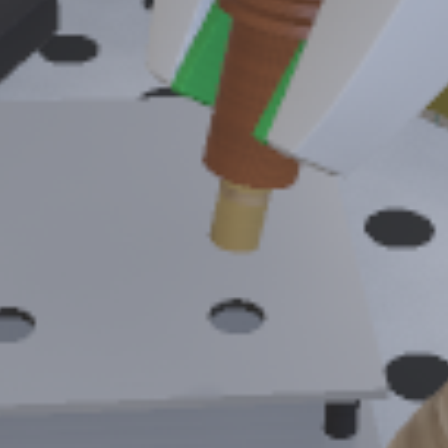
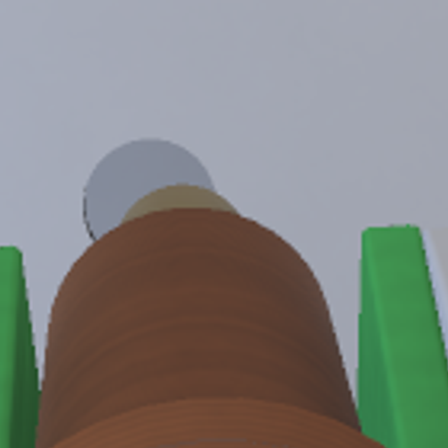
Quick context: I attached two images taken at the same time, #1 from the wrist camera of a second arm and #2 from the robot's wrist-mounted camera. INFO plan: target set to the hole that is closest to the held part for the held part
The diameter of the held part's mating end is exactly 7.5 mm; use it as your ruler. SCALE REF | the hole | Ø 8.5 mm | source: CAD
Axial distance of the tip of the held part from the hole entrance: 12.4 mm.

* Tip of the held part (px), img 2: [181, 245]
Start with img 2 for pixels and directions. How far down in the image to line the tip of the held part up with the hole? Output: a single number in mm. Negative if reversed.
-0.6
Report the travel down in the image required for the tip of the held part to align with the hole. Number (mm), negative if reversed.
-0.6
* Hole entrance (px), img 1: [236, 316]
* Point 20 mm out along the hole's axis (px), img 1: [240, 206]
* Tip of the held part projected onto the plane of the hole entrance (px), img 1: [231, 309]
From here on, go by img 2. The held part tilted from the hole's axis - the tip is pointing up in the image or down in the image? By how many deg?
Up, 14°
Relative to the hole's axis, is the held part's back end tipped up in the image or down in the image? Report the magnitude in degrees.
Down, 14°
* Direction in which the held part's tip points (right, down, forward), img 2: [-0.02, -0.21, 0.98]
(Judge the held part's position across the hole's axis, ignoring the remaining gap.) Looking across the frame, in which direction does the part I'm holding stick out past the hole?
To the right.
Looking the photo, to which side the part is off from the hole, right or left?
Right
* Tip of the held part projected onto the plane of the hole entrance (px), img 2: [179, 215]
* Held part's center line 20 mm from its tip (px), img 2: [196, 423]
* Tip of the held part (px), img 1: [233, 242]
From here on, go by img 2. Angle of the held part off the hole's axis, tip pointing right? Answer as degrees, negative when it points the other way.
-1
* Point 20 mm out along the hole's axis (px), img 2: [146, 256]
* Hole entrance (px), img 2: [150, 206]
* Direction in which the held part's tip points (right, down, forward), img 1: [-0.21, 0.89, 0.41]
